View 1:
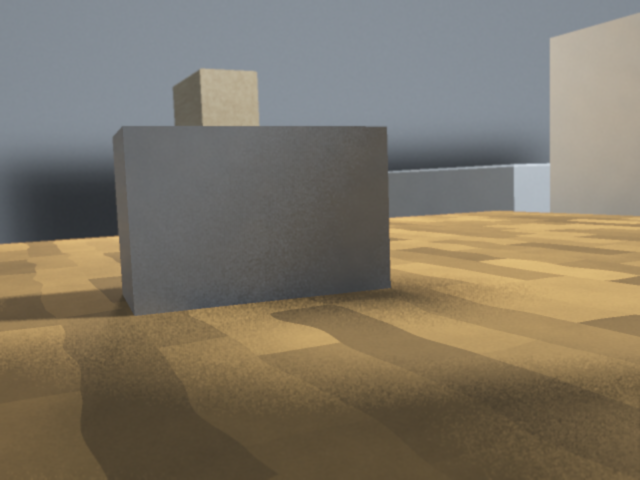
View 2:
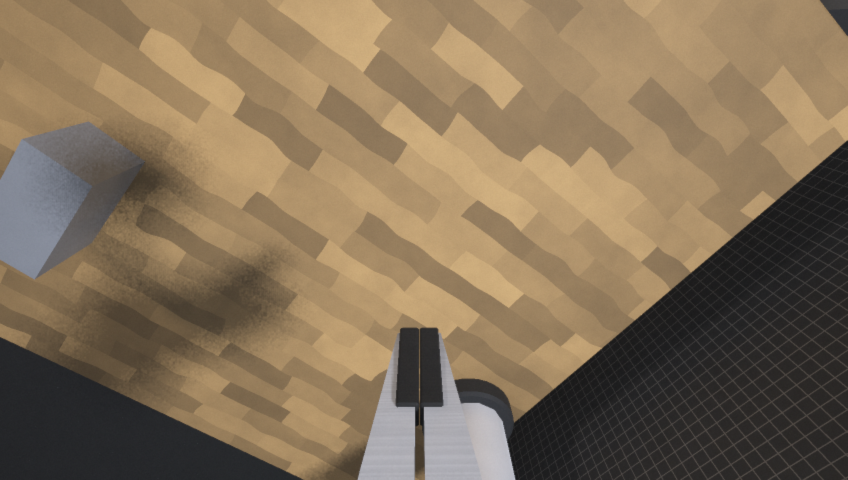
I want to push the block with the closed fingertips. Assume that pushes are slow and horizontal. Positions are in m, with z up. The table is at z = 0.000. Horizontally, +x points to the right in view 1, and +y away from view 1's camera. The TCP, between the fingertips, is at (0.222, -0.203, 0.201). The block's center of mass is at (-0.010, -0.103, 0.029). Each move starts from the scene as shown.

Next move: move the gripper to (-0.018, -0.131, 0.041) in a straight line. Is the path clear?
No

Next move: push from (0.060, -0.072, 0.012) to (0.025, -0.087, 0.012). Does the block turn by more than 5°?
No

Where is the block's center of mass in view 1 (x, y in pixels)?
(251, 212)

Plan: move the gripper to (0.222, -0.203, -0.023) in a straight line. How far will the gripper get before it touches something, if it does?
About 0.202 m

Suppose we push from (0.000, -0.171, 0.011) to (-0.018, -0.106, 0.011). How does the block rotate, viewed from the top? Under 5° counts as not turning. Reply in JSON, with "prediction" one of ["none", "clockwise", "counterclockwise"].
{"prediction": "clockwise"}

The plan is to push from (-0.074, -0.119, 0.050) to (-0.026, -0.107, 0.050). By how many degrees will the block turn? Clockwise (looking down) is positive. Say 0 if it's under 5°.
0
